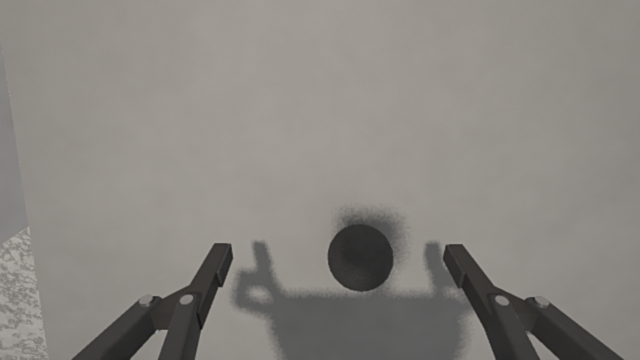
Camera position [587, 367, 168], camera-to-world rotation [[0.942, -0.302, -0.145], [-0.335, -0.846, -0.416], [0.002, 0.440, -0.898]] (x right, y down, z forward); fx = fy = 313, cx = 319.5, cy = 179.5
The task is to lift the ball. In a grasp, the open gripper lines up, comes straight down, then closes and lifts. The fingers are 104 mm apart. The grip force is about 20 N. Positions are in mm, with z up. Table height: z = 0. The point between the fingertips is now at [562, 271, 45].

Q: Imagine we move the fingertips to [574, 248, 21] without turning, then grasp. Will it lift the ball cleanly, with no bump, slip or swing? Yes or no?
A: Yes

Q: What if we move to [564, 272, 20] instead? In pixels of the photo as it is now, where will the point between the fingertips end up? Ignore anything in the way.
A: [338, 219]

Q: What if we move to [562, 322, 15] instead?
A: [304, 138]

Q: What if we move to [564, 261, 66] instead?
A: [351, 296]

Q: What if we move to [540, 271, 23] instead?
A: [299, 236]

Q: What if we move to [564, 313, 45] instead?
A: [311, 176]

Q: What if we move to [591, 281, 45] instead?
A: [390, 217]

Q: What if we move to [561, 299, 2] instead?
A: [316, 166]
